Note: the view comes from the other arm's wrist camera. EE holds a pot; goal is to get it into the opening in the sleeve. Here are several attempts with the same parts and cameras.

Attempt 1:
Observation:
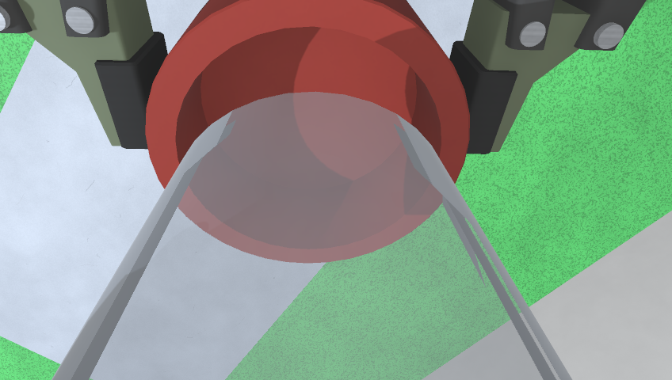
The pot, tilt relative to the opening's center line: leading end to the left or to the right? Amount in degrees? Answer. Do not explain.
0 deg
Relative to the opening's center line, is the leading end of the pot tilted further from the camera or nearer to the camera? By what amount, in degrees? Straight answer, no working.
0 deg
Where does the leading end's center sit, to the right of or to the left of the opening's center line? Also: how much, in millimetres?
0.3 mm right
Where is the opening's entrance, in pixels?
(310, 160)
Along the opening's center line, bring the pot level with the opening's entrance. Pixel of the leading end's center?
(311, 142)
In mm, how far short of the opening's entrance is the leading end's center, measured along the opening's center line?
22.6 mm

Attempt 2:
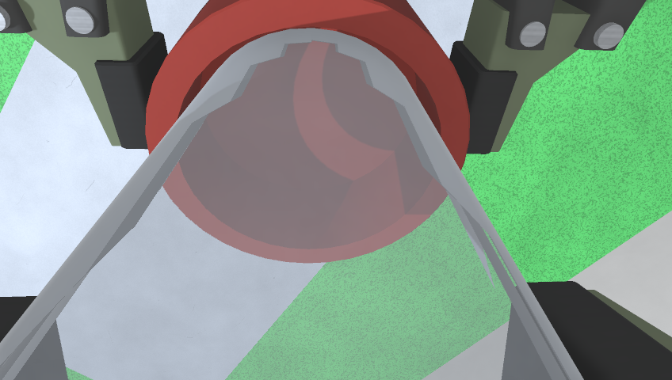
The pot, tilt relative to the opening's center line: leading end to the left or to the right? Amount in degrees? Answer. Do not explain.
2 deg right
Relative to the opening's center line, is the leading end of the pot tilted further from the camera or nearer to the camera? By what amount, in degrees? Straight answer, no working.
0 deg
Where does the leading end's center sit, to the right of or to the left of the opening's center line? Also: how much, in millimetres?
0.1 mm right
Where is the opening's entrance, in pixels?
(310, 160)
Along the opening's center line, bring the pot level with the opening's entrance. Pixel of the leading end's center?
(310, 135)
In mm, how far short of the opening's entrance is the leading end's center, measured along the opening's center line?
2.0 mm

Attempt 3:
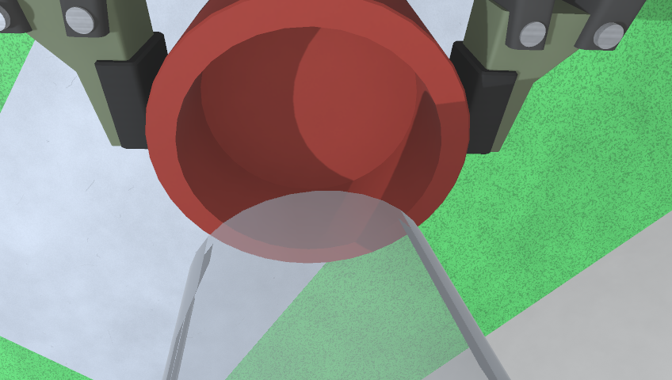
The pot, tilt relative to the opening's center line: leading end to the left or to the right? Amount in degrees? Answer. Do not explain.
7 deg left
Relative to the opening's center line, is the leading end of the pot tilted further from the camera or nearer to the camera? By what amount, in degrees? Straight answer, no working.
0 deg
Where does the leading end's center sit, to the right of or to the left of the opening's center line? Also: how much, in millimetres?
0.3 mm right
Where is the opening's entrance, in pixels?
(310, 160)
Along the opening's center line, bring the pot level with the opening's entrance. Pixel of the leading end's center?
(311, 197)
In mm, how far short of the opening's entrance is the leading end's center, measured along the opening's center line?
24.5 mm

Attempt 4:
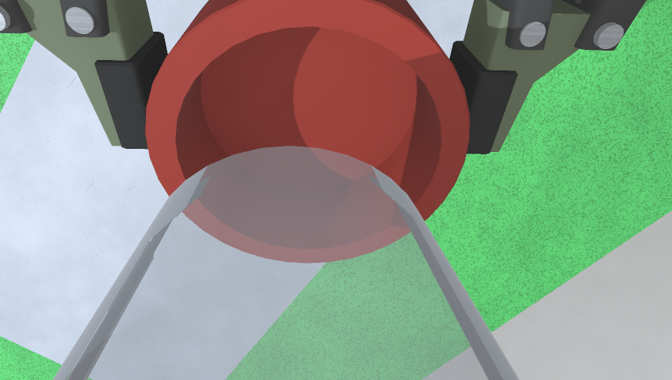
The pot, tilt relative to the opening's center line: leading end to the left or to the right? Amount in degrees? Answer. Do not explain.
2 deg left
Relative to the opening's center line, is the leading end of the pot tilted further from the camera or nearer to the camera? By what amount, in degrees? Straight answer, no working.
6 deg further
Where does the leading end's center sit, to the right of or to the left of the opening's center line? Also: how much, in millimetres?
3.1 mm left
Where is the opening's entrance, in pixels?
(310, 160)
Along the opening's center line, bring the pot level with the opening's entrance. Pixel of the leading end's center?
(296, 164)
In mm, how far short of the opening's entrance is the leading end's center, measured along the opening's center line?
28.9 mm

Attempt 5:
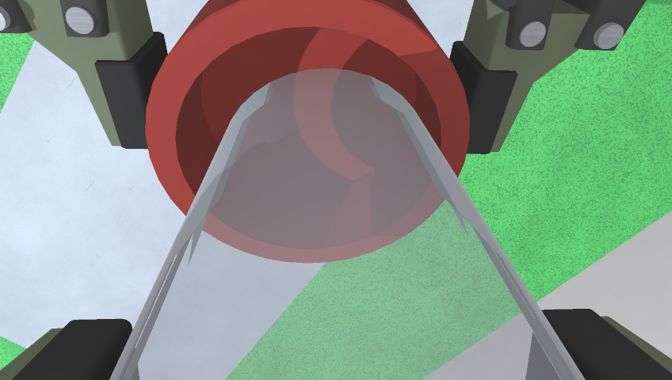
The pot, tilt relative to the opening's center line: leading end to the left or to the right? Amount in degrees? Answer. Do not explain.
0 deg
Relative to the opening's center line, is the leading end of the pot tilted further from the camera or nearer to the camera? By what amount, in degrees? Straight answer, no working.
0 deg
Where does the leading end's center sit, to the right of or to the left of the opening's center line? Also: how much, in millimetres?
3.3 mm right
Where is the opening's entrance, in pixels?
(310, 160)
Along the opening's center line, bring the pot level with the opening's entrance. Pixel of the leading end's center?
(325, 164)
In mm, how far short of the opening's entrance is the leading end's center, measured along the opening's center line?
0.4 mm

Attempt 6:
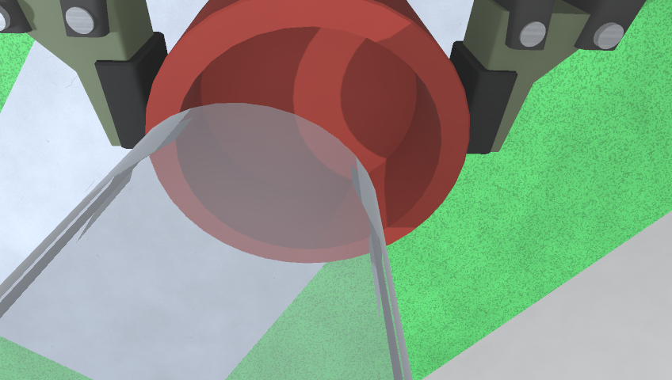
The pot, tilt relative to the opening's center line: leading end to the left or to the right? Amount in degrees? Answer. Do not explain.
5 deg right
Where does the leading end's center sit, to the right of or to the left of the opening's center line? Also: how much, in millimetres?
10.2 mm left
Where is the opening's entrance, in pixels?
(310, 160)
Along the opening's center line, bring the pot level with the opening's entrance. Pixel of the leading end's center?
(262, 156)
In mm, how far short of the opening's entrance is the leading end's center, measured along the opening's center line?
18.4 mm

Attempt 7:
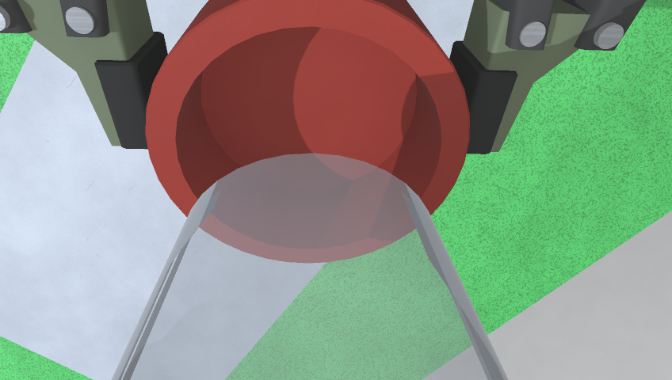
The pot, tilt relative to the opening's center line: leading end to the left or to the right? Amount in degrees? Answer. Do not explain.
0 deg
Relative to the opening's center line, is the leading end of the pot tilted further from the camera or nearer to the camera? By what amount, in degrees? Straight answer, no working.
0 deg
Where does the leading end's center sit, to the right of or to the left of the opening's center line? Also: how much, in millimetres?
0.1 mm left
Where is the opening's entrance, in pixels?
(310, 160)
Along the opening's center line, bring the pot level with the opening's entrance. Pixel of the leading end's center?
(309, 177)
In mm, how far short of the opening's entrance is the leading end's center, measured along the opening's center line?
23.2 mm

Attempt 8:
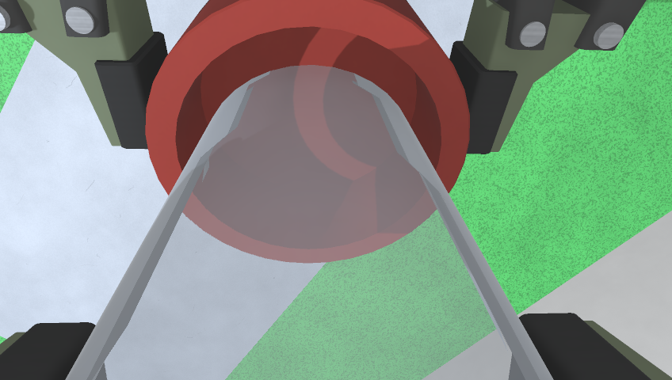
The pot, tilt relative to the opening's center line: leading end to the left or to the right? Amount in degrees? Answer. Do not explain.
0 deg
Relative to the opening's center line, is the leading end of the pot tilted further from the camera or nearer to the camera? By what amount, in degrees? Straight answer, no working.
0 deg
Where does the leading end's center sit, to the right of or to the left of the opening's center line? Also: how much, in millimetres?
0.0 mm
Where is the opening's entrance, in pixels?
(310, 160)
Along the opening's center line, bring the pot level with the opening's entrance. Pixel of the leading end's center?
(310, 160)
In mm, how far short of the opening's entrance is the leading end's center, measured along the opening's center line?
1.6 mm
